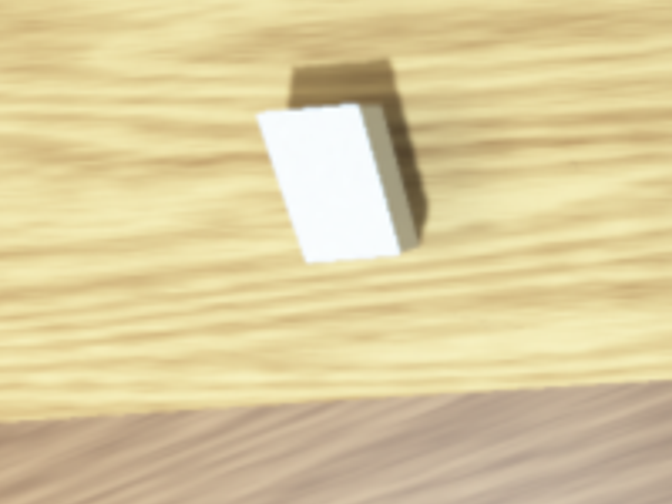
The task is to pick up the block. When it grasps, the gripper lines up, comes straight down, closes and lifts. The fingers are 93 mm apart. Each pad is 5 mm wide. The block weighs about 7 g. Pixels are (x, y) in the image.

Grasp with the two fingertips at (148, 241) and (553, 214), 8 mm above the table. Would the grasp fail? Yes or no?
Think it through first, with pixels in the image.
Way in: clear.
The fingers overlap it by 6 mm from their tips.
Width at the pads: 20 mm
Once gripped, the pads press on it head-on.
Weight: about 7 g
Center of mass: (343, 184), 8 mm horizontally from the middle of where it's gripped
The pads can hold that.
Answer: No
